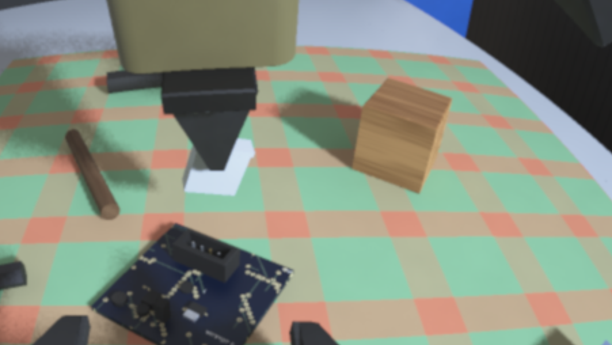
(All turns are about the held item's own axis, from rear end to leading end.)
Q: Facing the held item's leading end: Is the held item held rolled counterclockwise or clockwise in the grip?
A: Clockwise

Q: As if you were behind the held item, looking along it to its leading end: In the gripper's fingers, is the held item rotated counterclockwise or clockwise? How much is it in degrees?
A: Counterclockwise, 6 degrees

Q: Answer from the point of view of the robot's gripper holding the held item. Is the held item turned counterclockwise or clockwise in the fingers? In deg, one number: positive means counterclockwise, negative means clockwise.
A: 6
